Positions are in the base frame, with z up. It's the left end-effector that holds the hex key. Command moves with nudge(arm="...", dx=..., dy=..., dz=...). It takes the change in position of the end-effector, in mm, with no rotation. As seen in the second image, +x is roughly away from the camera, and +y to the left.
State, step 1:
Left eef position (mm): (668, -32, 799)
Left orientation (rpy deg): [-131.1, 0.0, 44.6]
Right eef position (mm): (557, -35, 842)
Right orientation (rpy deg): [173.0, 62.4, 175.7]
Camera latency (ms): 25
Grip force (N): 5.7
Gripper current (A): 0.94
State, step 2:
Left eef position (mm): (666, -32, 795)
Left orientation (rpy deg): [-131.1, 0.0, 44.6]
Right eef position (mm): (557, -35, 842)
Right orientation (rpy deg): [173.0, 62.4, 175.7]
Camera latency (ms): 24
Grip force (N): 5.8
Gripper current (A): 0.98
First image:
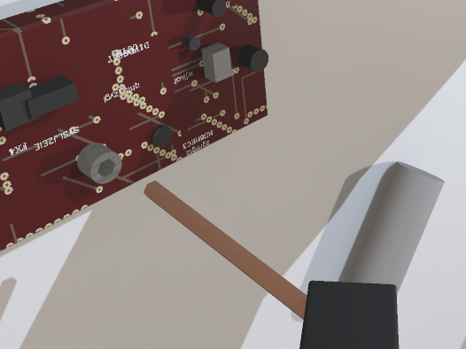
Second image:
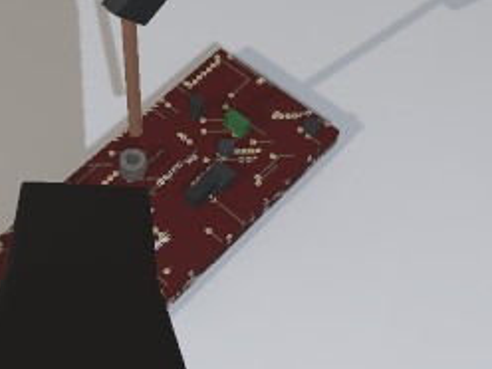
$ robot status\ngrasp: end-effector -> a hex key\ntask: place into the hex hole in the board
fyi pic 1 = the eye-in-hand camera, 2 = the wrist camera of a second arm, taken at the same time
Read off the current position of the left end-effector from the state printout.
(666, -32, 795)

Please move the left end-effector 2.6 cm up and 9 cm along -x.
nudge(arm="left", dx=-90, dy=0, dz=26)

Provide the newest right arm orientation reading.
[173.0, 62.4, 175.7]
